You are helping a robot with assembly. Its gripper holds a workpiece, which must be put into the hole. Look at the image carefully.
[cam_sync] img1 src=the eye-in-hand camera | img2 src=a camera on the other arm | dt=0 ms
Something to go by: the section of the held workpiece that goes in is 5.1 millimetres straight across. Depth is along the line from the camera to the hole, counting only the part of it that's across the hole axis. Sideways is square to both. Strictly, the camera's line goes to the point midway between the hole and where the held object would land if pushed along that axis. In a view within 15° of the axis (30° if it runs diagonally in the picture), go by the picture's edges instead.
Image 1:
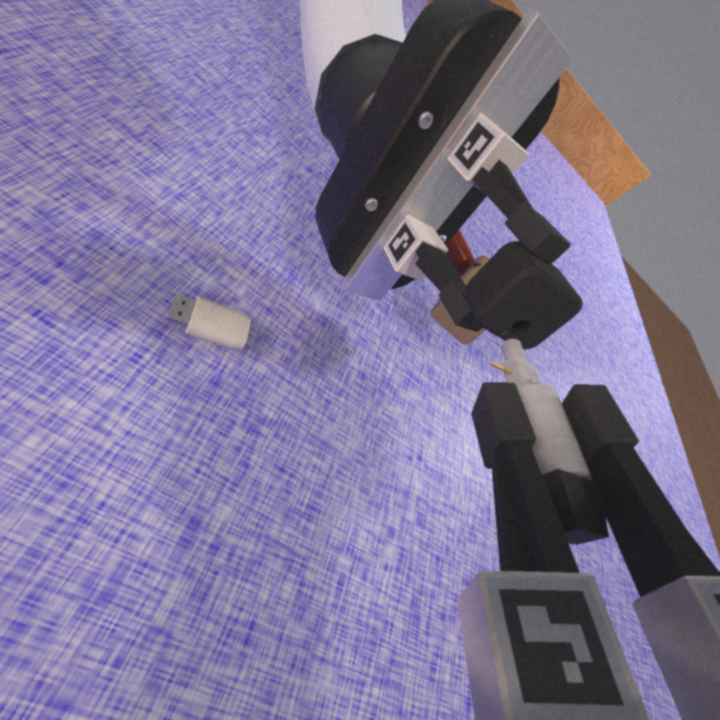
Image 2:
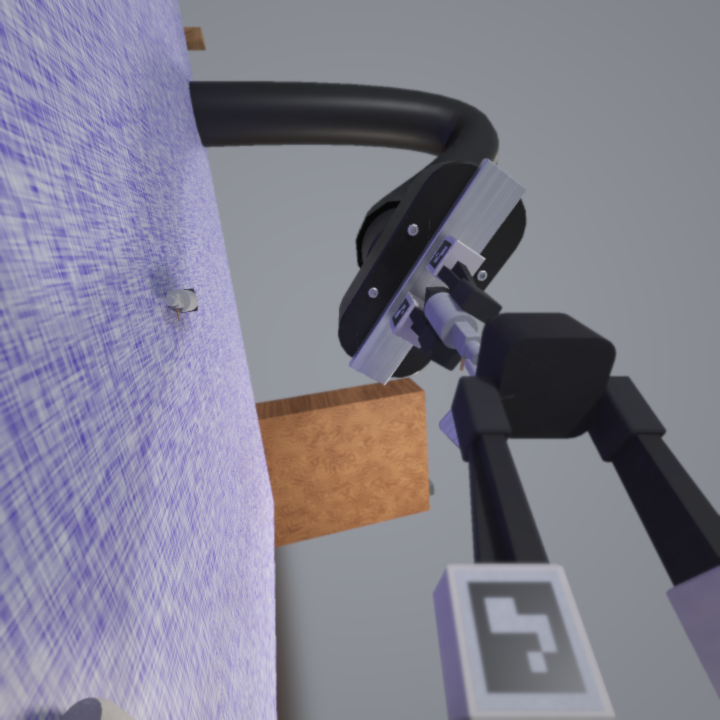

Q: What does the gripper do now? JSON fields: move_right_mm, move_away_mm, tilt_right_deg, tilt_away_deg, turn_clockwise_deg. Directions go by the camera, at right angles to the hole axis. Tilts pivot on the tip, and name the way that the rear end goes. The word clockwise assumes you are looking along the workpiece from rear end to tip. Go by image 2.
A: {"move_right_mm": 5.7, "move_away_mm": -4.2, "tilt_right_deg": 2, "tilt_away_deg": 8, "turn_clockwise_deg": 0}
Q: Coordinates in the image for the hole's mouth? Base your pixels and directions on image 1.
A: (520,327)
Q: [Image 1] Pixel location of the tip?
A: (510,345)
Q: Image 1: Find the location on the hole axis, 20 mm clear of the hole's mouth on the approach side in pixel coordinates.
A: (543,374)
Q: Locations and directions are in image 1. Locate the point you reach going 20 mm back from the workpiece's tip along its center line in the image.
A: (531,406)
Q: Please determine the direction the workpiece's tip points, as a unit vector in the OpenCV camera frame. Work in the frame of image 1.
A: [0.00, -0.77, 0.64]
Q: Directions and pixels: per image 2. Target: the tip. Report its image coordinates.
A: (480,359)
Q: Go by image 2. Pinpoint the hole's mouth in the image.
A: (502,352)
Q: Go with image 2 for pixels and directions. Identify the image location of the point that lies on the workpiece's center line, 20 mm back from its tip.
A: (457,329)
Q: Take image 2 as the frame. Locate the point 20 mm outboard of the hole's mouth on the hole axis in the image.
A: (479,325)
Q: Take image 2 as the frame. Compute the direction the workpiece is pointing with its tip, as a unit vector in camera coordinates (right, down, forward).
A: [0.11, 0.51, -0.86]
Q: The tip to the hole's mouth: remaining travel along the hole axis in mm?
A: 10.9 mm
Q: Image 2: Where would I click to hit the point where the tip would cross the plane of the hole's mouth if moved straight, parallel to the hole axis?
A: (492,376)
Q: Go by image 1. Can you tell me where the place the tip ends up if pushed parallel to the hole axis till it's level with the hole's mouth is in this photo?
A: (500,321)
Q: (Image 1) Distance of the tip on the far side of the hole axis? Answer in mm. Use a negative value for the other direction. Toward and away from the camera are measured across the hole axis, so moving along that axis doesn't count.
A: -5.6
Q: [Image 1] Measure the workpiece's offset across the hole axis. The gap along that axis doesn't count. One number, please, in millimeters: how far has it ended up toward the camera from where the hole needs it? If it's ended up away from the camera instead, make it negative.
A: +5.6 mm
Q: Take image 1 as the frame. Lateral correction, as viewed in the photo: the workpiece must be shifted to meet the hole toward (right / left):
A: Right
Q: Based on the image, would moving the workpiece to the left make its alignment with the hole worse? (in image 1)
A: Yes
